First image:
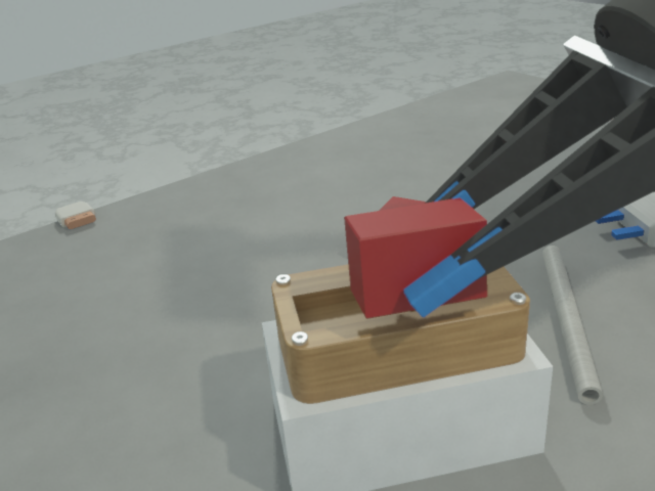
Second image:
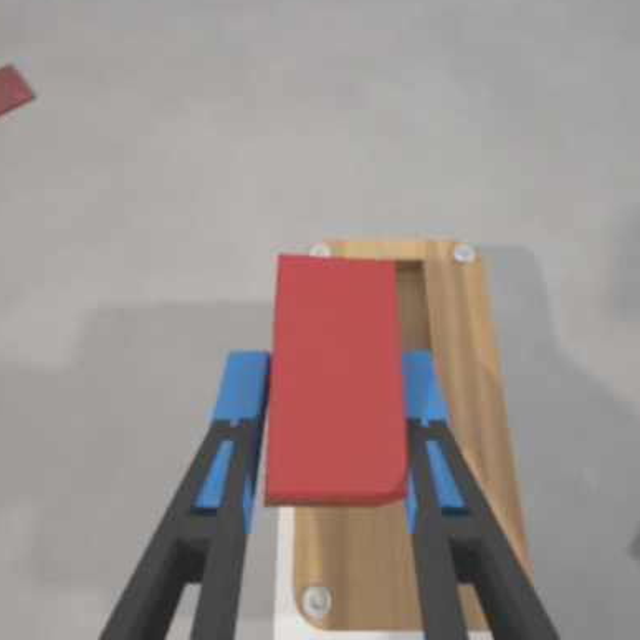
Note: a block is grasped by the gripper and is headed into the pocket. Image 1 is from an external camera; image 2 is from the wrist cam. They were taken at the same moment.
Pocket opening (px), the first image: x=354, y=303
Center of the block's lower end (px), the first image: x=416, y=294
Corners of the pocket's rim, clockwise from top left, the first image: x=291, y=296, x=401, y=276, x=420, y=310, x=302, y=332
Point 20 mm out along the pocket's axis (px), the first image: x=351, y=259
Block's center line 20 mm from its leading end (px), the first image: x=414, y=244
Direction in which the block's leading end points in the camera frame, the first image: [0.09, 0.92, 0.39]
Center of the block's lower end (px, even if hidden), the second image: x=320, y=401
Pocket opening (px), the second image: x=384, y=334
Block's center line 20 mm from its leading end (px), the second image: x=331, y=378
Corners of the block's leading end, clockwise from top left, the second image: x=276, y=312, x=366, y=316, x=372, y=504, x=266, y=503
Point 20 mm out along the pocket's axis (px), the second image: x=391, y=304
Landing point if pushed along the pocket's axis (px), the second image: x=321, y=411
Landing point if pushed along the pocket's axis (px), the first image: x=417, y=317
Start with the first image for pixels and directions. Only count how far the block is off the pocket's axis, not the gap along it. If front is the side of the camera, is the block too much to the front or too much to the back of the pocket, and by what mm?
Too much to the front, 11 mm.
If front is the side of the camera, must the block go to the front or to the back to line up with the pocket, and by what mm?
To the back, 11 mm.
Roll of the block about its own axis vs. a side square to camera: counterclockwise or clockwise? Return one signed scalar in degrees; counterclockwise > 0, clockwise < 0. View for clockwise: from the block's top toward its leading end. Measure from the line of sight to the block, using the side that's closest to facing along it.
16
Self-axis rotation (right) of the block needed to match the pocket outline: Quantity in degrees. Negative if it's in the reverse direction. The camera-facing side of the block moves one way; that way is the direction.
0
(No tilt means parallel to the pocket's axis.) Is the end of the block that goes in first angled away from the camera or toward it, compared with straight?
toward
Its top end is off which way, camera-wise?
Away from the camera.
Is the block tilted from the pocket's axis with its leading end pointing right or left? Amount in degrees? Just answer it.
1 degree right
